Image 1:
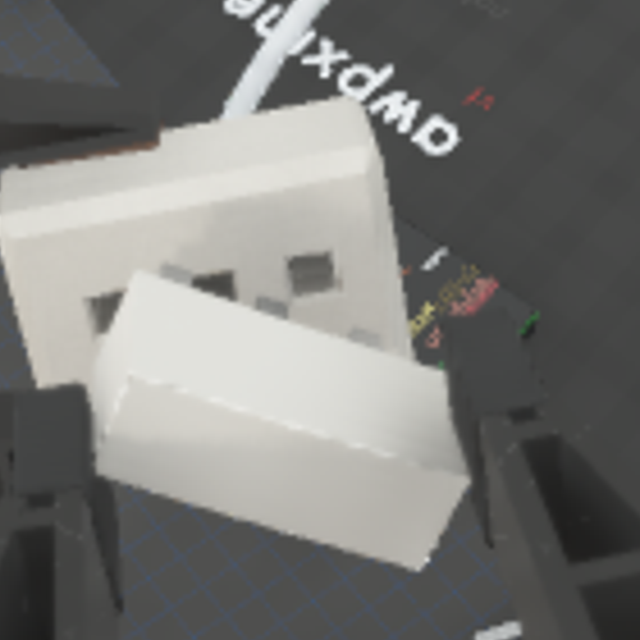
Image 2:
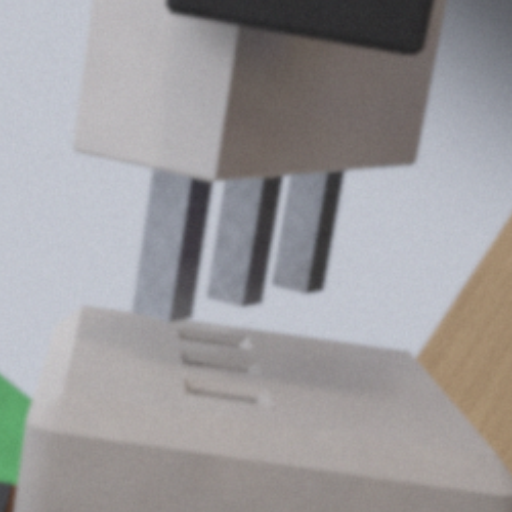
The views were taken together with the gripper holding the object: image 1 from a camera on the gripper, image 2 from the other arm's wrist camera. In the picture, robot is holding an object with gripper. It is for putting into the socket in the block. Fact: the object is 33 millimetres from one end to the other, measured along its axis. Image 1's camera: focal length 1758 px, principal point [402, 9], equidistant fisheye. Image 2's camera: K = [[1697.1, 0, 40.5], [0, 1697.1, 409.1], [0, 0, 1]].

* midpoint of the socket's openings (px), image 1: [214, 296]
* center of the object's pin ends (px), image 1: [267, 311]
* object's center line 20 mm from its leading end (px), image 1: [275, 405]
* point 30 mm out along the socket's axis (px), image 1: [234, 437]
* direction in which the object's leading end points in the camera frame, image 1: [-0.11, -0.35, 0.93]
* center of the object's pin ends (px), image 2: [234, 300]
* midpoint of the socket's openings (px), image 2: [220, 362]
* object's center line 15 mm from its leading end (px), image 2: [262, 129]
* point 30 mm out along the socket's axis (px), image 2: [277, 0]
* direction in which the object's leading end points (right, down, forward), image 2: [-0.13, 0.95, 0.27]
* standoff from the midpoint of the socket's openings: 4.5 mm
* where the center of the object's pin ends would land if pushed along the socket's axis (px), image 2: [226, 351]
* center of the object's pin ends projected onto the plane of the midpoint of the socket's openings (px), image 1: [263, 293]

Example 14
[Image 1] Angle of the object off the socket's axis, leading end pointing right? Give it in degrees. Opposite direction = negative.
+3.1

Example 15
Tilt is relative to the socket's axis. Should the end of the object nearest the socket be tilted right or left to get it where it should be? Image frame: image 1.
left

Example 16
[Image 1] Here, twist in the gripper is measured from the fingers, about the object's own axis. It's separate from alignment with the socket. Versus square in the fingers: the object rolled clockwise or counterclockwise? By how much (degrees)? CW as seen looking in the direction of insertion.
30.9 degrees clockwise

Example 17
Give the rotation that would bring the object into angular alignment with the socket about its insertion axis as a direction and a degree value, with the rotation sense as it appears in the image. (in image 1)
anticlockwise 32.1 deg

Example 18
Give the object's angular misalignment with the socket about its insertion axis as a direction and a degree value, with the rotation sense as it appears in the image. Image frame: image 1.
clockwise 32.1 deg

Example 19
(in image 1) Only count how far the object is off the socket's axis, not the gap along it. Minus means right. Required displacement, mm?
5.9 mm

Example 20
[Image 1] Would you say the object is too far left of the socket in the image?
No

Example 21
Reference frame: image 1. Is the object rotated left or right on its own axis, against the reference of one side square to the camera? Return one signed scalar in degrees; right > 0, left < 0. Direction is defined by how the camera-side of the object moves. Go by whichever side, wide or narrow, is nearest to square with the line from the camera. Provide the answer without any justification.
+26.4
